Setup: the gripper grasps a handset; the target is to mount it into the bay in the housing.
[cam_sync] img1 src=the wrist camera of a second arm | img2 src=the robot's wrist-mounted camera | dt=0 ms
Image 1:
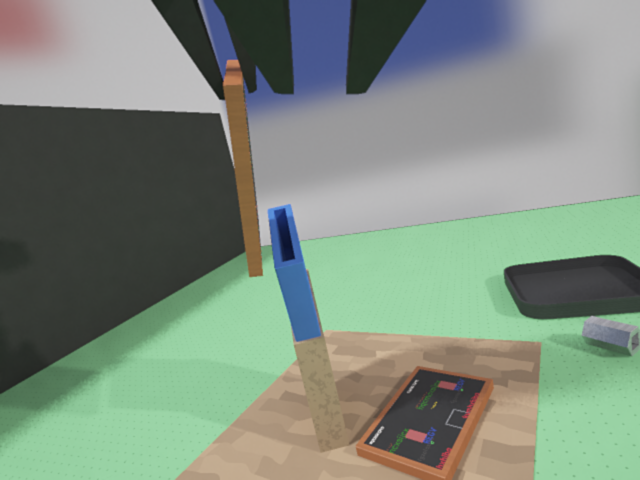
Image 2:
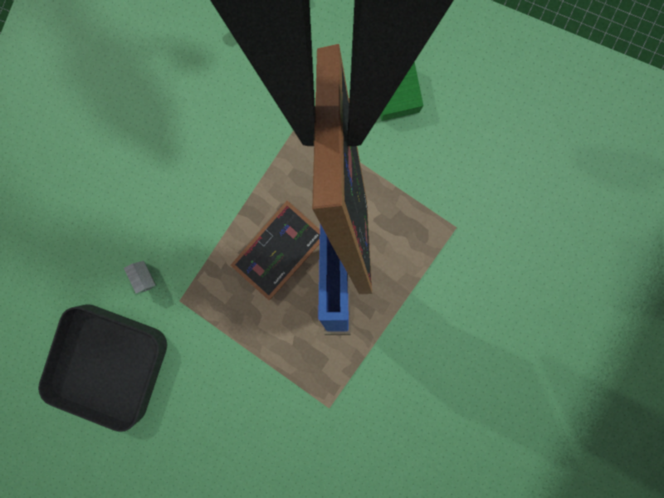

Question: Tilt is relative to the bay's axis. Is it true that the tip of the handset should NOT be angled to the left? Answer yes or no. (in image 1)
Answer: yes
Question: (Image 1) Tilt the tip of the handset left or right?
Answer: Right
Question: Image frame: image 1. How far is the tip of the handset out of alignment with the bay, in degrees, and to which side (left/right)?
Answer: 8.9 degrees, left
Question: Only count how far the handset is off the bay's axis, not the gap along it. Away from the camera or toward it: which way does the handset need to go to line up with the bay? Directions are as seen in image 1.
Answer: away
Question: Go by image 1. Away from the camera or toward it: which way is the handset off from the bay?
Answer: toward
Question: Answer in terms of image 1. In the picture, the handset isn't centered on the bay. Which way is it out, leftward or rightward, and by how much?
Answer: Leftward, 22.6 mm
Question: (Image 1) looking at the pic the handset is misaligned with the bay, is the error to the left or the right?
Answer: to the left
